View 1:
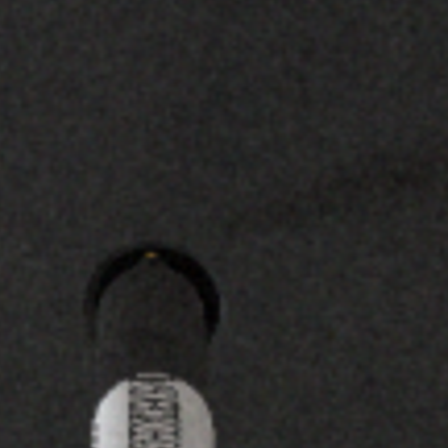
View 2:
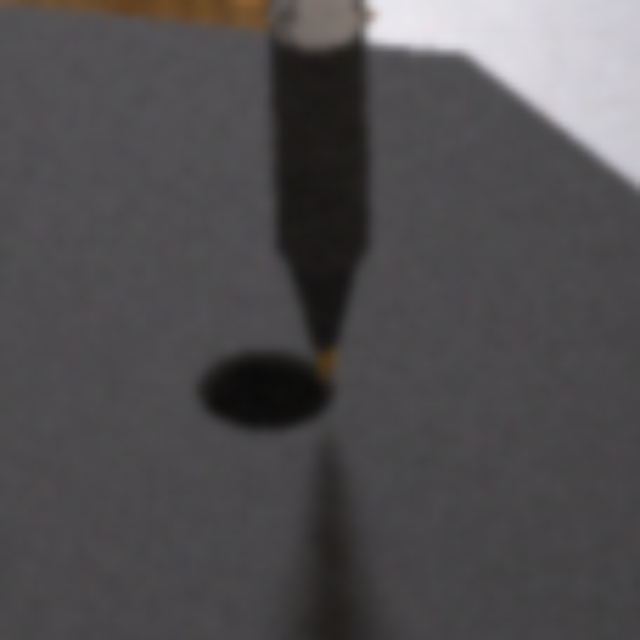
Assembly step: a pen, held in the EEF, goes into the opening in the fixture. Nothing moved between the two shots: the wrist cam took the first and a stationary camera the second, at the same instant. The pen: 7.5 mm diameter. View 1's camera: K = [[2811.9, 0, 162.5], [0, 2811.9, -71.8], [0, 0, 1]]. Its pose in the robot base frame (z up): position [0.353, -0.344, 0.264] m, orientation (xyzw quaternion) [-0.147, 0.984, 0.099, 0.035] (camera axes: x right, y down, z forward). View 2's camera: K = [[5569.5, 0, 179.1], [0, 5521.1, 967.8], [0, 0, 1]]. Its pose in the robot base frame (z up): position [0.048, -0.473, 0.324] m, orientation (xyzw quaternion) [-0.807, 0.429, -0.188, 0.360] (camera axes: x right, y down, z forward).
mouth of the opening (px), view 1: [155, 310]
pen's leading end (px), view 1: [149, 257]
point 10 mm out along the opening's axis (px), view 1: [141, 353]
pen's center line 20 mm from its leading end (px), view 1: [151, 344]
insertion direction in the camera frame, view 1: [0.10, -0.18, 0.98]
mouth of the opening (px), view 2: [266, 390]
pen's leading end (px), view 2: [326, 376]
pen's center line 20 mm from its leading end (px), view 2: [321, 185]
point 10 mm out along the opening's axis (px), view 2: [267, 288]
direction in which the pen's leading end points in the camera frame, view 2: [0.04, 0.67, 0.74]
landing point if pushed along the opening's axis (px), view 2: [325, 399]
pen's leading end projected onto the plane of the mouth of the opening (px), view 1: [153, 248]
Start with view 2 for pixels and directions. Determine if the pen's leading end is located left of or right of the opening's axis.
right
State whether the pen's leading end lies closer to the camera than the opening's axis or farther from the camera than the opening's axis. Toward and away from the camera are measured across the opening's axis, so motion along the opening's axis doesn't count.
closer
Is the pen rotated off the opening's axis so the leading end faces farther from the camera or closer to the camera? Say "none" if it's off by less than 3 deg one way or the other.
farther
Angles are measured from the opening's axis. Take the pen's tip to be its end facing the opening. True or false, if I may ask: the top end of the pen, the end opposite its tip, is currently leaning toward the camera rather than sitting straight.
True
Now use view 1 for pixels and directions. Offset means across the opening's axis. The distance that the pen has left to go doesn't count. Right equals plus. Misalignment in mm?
-1.7 mm
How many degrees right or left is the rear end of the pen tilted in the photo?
6° right.
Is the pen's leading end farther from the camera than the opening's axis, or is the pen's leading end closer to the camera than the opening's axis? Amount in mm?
4.7 mm closer
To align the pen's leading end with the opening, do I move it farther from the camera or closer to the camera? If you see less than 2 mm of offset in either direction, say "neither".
farther
